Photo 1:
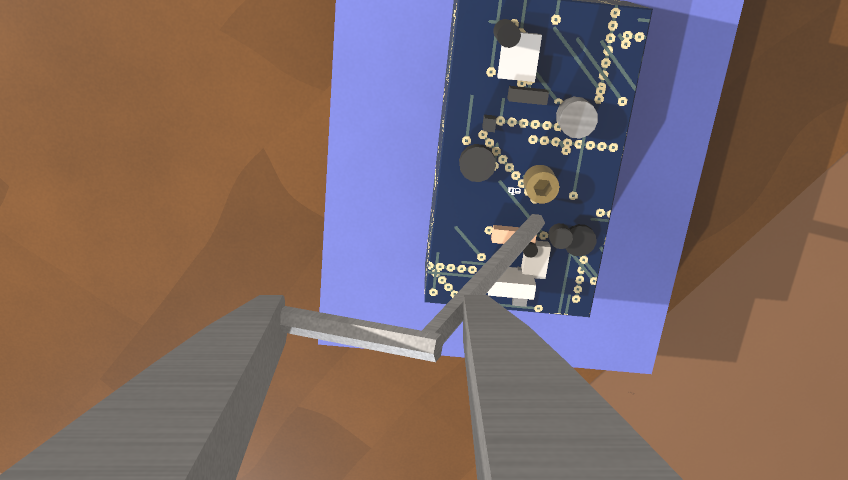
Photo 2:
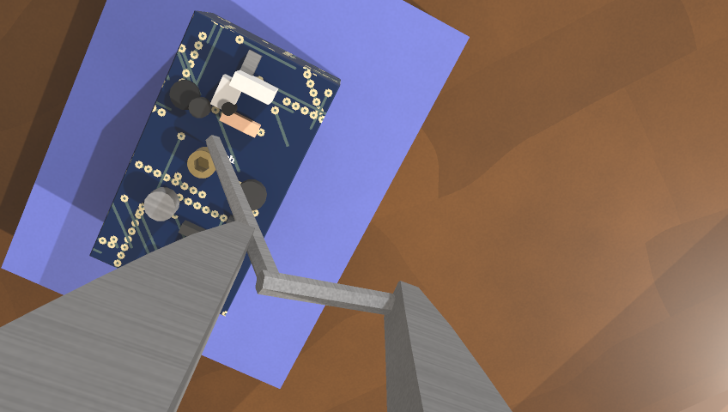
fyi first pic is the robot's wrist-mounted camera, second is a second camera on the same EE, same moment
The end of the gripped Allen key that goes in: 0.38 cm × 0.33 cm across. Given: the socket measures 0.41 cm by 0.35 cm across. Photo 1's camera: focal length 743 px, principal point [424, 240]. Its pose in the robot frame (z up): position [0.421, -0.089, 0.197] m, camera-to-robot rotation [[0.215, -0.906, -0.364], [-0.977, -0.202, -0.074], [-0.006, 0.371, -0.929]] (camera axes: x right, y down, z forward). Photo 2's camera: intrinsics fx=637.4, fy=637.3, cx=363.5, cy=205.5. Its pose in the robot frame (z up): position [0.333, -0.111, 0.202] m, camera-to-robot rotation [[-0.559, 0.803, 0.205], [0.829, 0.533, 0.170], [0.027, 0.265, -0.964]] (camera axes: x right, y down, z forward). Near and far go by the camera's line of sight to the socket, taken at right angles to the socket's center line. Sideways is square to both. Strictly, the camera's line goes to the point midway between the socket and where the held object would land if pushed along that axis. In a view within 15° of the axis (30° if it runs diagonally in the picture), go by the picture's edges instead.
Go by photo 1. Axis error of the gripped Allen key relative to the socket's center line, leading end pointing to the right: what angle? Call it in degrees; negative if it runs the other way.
18
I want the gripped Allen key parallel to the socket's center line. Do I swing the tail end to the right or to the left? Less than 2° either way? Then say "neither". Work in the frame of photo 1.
Right
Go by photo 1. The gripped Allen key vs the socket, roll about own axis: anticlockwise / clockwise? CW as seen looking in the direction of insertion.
Anticlockwise
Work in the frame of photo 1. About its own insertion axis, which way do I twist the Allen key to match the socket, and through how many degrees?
Clockwise, through 6 degrees.
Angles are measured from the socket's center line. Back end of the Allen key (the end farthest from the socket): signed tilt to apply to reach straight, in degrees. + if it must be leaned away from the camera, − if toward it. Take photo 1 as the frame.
13°
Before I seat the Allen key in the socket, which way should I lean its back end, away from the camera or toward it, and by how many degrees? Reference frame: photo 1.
Away from the camera, by 13 degrees.
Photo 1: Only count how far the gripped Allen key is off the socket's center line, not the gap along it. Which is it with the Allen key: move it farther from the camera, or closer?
Move it closer to the camera, 6 mm.
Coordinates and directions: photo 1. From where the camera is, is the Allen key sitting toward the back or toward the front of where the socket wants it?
back
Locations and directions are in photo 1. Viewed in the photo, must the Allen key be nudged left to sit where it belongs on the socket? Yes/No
No
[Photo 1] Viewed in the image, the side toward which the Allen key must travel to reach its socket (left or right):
Right
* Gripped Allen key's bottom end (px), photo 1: [536, 221]
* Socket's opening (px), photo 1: [542, 187]
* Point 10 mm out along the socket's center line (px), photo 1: [550, 203]
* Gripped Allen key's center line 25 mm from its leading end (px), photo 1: [504, 257]
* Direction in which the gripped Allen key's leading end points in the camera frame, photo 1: [0.37, -0.28, 0.88]
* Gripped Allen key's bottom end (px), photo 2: [213, 141]
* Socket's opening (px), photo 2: [201, 164]
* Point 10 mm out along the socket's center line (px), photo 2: [191, 173]
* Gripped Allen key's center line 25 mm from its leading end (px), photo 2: [230, 183]
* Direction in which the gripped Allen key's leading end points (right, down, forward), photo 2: [-0.34, -0.43, 0.84]
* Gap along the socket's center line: 2 mm
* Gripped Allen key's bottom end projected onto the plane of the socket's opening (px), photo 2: [214, 140]
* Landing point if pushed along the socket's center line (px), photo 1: [535, 218]
